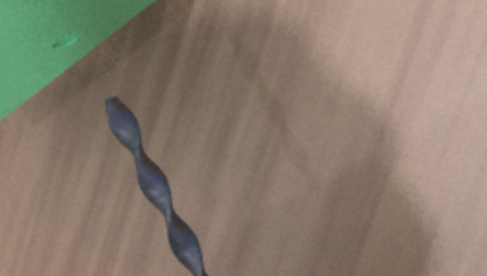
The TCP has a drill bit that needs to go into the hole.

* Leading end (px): (111, 99)
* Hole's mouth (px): (67, 40)
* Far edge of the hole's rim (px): (69, 44)
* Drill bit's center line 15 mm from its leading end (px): (156, 189)
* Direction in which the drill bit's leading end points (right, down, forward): [-0.48, -0.87, 0.09]
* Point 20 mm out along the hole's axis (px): (136, 156)
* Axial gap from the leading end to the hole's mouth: 11 mm
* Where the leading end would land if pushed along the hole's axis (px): (75, 40)
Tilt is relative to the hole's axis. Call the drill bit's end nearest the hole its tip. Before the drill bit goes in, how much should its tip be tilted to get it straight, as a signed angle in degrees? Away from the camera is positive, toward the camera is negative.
+3°
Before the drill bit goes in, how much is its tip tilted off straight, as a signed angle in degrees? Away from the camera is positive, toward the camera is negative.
-3°
